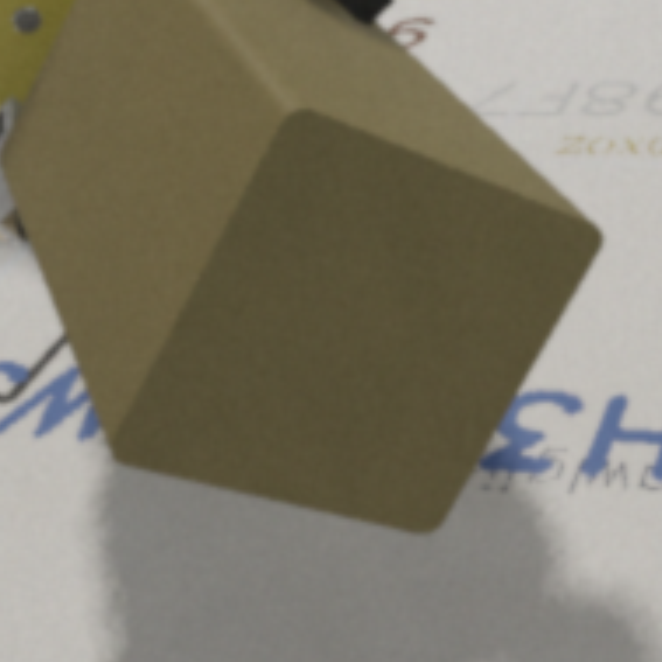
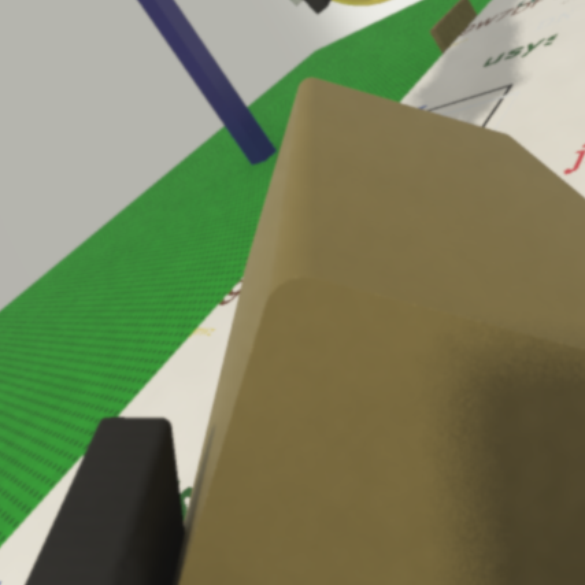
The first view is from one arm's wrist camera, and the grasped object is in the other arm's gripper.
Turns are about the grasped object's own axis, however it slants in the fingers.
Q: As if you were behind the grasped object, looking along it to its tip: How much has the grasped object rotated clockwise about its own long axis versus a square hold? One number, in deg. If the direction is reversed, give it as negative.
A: 17
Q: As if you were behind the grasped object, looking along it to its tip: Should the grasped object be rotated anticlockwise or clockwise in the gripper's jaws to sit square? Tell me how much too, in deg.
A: 17 degrees anticlockwise
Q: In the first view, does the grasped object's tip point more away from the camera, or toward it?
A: Toward
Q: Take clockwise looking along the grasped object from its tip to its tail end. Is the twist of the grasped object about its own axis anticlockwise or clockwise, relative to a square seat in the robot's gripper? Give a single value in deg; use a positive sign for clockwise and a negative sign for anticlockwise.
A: -17
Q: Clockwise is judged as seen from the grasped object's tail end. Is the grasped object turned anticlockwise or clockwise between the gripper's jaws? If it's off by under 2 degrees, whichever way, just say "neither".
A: Clockwise
